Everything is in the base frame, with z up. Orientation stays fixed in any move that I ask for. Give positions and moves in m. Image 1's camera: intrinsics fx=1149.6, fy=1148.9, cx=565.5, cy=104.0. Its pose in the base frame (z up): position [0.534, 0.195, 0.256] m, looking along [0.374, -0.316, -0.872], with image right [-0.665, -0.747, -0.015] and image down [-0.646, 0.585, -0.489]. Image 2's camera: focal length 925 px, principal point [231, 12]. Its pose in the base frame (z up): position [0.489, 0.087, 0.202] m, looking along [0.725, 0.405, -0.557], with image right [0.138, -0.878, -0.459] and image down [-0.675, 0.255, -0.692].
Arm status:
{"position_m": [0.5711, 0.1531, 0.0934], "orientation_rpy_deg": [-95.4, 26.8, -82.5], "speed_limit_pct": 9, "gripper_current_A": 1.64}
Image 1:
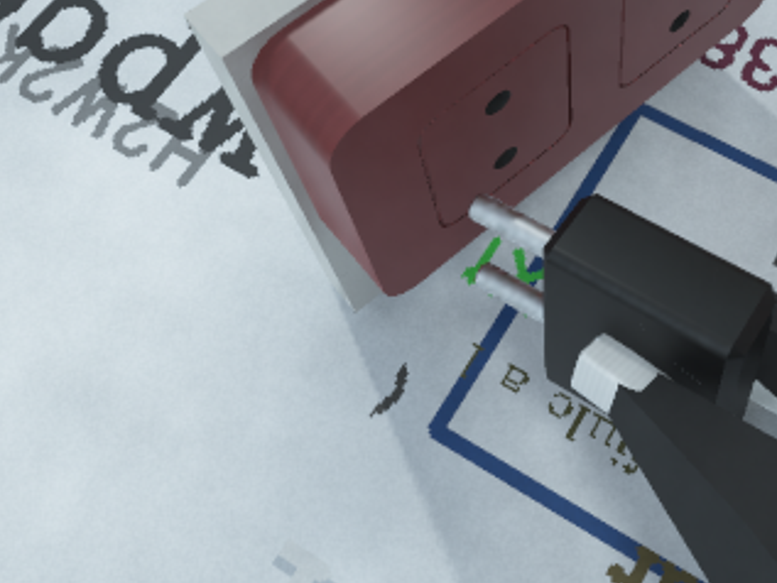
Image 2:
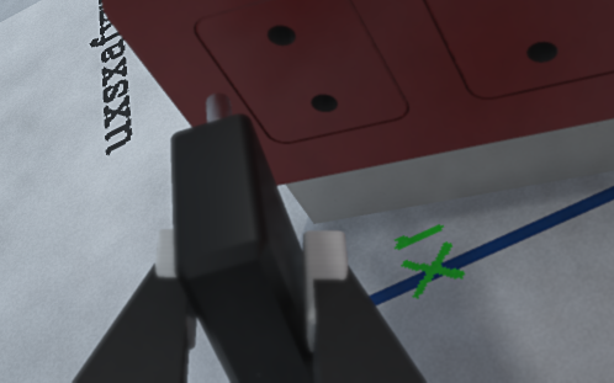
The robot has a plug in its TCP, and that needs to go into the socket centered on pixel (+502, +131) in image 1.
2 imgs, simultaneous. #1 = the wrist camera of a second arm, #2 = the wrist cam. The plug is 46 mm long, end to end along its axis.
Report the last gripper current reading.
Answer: 1.64 A
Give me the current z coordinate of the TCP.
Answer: 0.0934 m
